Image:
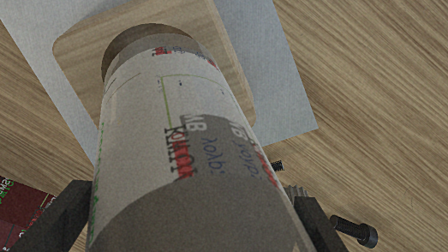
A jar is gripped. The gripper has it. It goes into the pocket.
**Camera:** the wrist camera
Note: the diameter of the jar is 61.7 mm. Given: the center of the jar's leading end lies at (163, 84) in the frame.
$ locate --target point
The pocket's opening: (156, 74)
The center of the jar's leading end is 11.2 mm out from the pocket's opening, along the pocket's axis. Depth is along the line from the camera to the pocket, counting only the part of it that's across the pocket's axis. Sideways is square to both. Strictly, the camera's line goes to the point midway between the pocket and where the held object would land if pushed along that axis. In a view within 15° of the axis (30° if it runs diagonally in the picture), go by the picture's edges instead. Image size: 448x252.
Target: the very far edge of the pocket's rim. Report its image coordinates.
(140, 118)

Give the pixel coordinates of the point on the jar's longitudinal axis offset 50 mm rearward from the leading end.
(175, 146)

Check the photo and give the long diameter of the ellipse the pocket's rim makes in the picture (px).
110 px

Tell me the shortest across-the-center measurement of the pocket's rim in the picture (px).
97 px

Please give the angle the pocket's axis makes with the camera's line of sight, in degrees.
29°

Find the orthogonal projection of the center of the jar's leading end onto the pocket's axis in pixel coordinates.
(152, 84)

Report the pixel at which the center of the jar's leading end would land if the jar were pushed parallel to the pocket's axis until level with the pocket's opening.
(166, 74)

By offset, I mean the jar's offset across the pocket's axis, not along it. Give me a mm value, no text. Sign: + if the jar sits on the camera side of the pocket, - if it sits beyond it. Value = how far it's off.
2.3

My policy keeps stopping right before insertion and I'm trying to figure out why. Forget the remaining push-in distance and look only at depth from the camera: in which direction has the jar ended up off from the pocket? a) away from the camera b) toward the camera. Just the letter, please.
b
